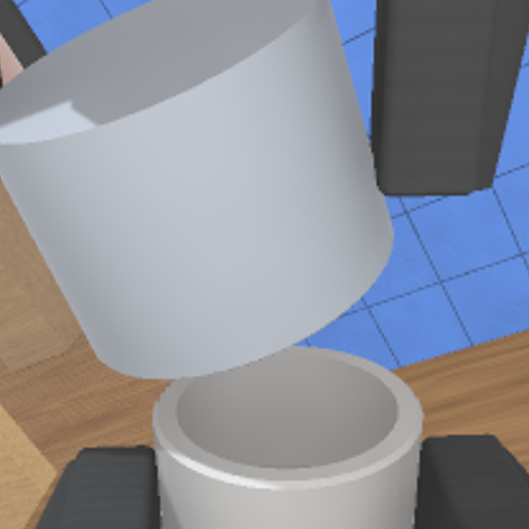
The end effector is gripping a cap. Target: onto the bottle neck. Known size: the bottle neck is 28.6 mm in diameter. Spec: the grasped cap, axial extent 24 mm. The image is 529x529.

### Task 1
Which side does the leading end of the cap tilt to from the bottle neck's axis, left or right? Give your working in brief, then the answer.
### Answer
Leading end at (237, 280)
20 mm back along its center line: (160, 89)
If it were straight, that would be at (230, 69)
The difference has a component of 69.5 px left
At about 11.27 px/mm, that's 69.5 / 11.27 = 6.2 mm
Its tail end leans asin(6.2 / 20) = 18° that way, so its leading end points right
So: right
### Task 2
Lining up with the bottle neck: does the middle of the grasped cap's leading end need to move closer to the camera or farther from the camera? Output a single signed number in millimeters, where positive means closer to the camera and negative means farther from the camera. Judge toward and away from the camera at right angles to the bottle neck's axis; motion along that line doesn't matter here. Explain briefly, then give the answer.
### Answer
Leading end at (237, 280), bottle neck at (286, 405)
Gap along the axis ≈ 13.1 mm
Pushed straight on, it lands at (240, 392)
Its miss has a component of 14.4 px farther from the camera
Scale that way ≈ 4.74 px/mm
Offset = 14.4 / 4.74 = 3.0 mm
So: 3.0
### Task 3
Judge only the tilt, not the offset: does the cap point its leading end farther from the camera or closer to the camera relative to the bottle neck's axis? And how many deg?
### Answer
farther, 6°
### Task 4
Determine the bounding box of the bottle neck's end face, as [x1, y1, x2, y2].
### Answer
[157, 346, 417, 480]
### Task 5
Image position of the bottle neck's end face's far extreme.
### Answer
(283, 346)
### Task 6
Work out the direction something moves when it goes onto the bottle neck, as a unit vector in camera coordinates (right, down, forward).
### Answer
[0.04, 0.82, 0.57]
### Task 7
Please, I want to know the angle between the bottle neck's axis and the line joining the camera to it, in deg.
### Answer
59°
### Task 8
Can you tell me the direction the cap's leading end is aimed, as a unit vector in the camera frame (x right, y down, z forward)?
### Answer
[0.34, 0.72, 0.60]
